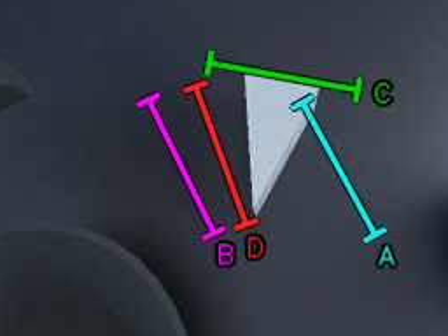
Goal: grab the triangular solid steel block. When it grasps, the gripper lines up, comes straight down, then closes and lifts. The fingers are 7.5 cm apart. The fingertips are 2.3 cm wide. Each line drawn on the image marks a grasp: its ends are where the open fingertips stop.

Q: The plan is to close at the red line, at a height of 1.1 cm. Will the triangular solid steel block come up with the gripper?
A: Yes
